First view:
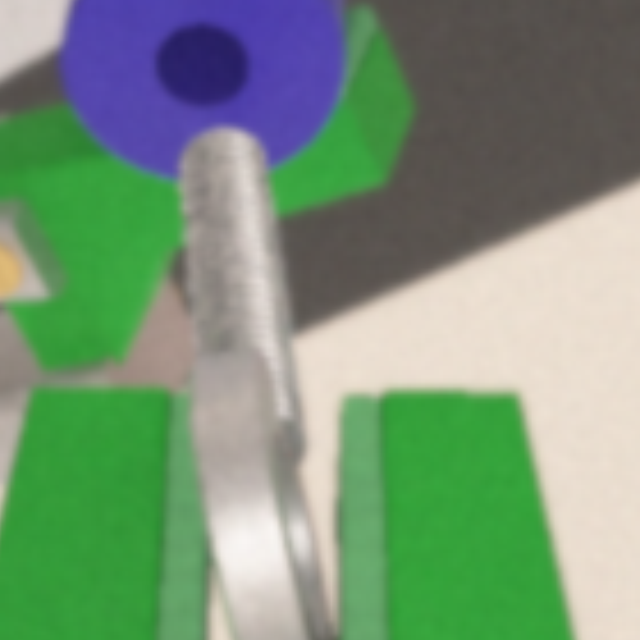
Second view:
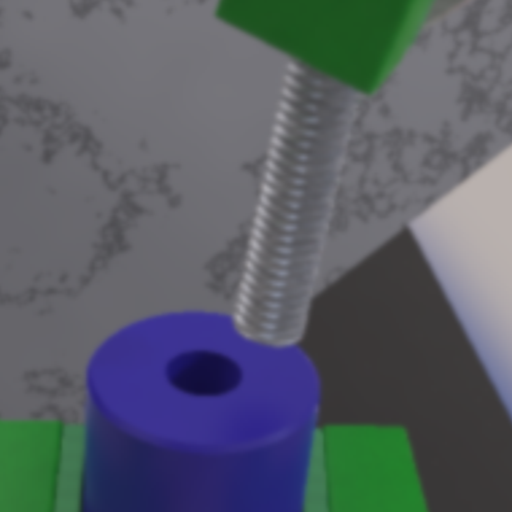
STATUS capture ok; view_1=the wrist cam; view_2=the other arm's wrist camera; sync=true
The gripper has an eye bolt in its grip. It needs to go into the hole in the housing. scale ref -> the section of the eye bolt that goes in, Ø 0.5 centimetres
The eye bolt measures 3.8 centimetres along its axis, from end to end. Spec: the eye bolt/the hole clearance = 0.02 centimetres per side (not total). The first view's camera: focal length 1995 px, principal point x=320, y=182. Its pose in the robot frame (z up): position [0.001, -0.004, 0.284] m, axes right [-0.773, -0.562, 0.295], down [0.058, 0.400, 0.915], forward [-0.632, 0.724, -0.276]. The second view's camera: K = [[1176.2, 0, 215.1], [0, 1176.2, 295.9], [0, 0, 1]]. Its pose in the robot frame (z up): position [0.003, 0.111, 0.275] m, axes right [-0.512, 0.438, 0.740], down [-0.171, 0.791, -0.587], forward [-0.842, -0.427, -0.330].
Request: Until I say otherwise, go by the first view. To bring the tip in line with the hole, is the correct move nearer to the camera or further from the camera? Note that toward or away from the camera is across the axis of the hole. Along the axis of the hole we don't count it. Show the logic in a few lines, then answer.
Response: The first view: tip at x=222, y=162, hole at x=202, y=65
The second view: tip at x=267, y=328, hole at x=203, y=372
Let g be the gap along the axis, d the offset away from the first view's camera, and s the offset to the right in the first view
s ≈ 1.5 mm
In the first view it looks 5.3 mm out along the axis: 0.48 g + 0.88 d - 0.01 s = 5.3
In the second view it looks 3.3 mm out along the axis: 0.81 g - 0.24 d + 0.54 s = 3.3
Solving: g = 4.2 mm, d = 3.8 mm
=> nearer
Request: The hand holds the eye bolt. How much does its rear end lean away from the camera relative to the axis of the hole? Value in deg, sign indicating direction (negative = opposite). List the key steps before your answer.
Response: If it were straight, the eye bolt would be seen about 32° from end-on
It's seen about 36° from end-on
Its rear end leans 36 - 32 = 4° further from the camera, so its tip points nearer to the camera
=> 4
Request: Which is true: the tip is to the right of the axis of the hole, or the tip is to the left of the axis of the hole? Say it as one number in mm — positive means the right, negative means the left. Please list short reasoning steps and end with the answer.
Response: Tip at x=222, y=162, hole at x=202, y=65
Gap along the axis ≈ 4.3 mm
Pushed straight in, it lands at x=224, y=124
Its miss has a component of 26.0 px to the right
Scale that way ≈ 17.33 px/mm
Offset = 26.0 / 17.33 = 1.5 mm
=> 1.5
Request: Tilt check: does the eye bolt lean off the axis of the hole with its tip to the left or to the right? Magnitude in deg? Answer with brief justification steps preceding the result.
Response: Tip at x=222, y=162
30 mm back along its center line: x=268, y=552
If it were straight, that would be at x=201, y=520
The difference has a component of 70.0 px to the right
At about 22.68 px/mm, that's 70.0 / 22.68 = 3.1 mm
Its rear end leans asin(3.1 / 30) = 6° that way, so its tip points to the left
=> left, 6°
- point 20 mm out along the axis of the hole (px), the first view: x=186, y=263
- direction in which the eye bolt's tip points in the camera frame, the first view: [-0.11, -0.59, 0.80]
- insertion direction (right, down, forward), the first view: [-0.01, -0.53, 0.85]
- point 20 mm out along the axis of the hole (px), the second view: x=225, y=107
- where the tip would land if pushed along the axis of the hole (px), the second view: x=261, y=379
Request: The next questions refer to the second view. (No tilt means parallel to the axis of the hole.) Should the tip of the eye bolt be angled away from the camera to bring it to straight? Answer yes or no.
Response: yes
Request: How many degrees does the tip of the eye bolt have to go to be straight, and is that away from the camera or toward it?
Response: 4°, away from the camera
